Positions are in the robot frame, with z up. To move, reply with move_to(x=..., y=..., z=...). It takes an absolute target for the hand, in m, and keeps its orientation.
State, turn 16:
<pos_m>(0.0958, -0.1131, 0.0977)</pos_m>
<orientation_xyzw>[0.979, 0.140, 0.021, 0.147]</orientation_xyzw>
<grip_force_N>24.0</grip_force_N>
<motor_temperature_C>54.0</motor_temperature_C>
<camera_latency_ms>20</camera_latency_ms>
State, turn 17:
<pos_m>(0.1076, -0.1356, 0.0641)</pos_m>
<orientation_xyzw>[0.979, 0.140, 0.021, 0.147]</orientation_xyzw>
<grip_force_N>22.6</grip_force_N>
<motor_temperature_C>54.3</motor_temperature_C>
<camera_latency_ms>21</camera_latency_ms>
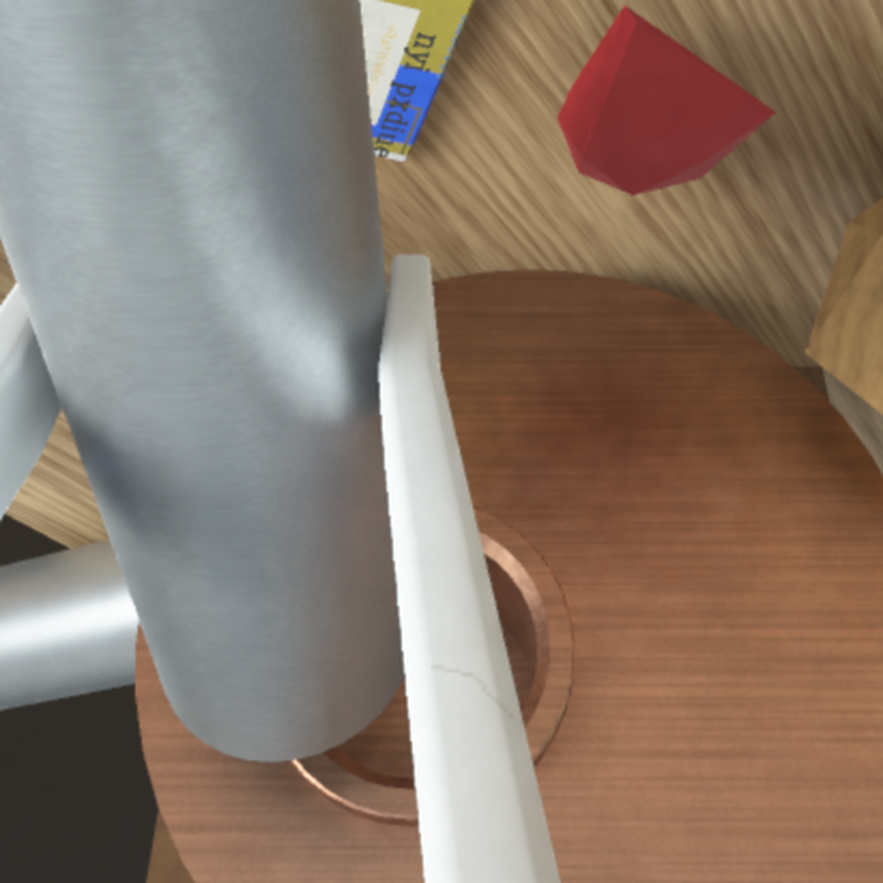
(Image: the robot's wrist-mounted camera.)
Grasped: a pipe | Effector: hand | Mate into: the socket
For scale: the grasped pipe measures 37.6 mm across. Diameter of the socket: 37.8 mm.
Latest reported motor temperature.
54.3 C

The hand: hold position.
move_to(x=0.1076, y=-0.1356, z=0.0641)
